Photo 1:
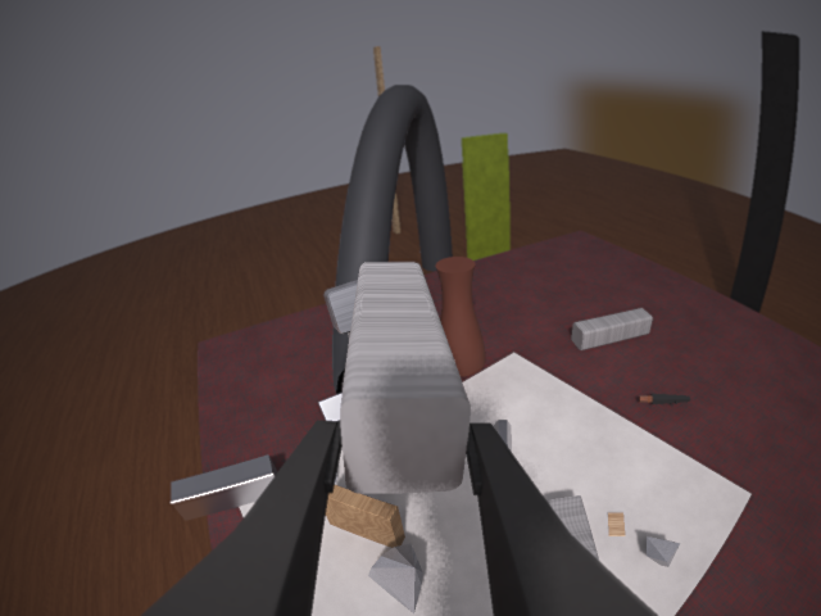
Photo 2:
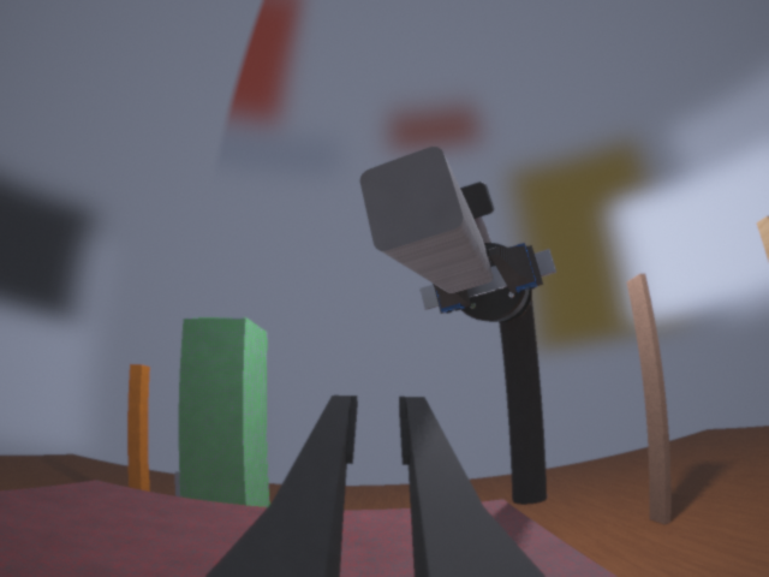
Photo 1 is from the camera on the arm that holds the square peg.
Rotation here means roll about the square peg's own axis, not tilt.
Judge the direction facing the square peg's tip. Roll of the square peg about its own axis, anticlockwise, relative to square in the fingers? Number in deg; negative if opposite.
0
